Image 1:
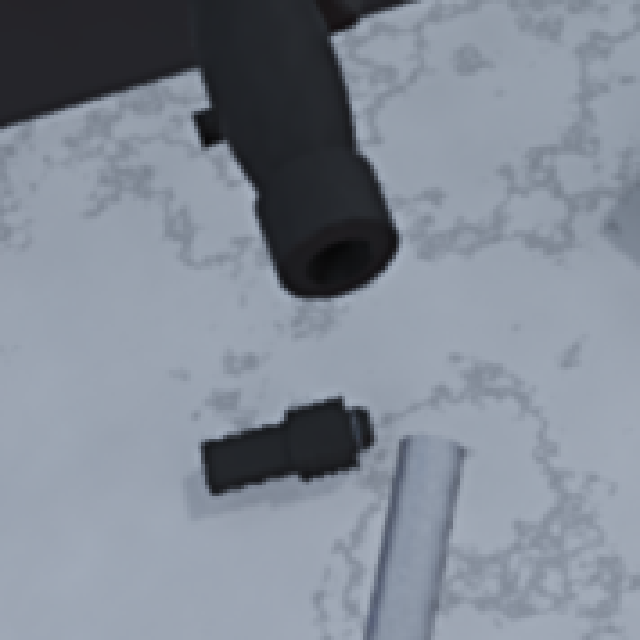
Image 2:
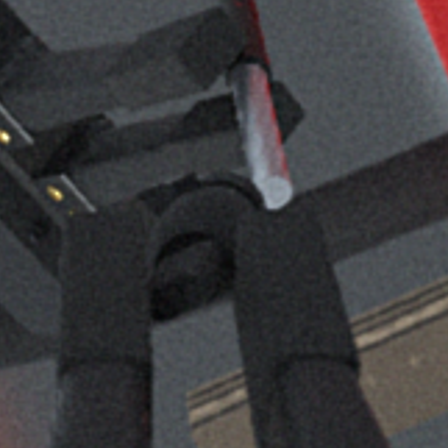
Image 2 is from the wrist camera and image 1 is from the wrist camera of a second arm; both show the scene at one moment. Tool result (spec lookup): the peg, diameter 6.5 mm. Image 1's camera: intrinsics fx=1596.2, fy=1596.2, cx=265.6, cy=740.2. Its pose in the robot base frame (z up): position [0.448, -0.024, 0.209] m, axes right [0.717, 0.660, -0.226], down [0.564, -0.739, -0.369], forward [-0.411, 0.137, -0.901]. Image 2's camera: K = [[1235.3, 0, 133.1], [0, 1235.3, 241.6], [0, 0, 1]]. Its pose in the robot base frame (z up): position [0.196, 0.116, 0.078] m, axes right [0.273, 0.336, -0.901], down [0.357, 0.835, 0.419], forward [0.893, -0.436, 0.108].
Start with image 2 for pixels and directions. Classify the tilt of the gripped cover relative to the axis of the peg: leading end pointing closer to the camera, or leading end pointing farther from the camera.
Farther

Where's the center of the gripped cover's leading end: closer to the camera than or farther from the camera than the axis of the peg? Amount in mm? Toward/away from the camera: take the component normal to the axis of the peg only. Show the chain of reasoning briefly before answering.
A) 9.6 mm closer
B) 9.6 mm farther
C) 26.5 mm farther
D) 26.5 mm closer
Image 2: leading end at [225, 212], peg at [272, 193]
Image 1: leading end at [340, 262], peg at [432, 448]
Let g be the gap along the axis, d the offset away from image 2's camera, and s the offset to the right in image 2
s ≈ -7.7 mm
In image 2 it looks 1.5 mm out along the axis: 0.59 g + 0.81 d + 0.03 s = 1.5
In image 1 it looks 16.1 mm out along the axis: 0.93 g + 0.16 d - 0.34 s = 16.1
Solving: g = 16.2 mm, d = -9.6 mm
Final answer: A

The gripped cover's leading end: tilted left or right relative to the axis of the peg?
Right
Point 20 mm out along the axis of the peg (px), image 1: [465, 260]
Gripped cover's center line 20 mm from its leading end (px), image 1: [280, 100]
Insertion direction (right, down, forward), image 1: [-0.19, 0.96, -0.19]
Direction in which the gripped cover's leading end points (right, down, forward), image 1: [0.29, 0.91, -0.30]
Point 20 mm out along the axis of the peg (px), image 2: [287, 269]
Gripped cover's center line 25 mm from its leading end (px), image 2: [206, 245]
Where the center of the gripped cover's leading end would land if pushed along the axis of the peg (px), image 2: [216, 153]
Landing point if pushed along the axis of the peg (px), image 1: [309, 416]

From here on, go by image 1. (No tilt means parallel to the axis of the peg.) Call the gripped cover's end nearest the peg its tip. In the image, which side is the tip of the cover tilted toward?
Right
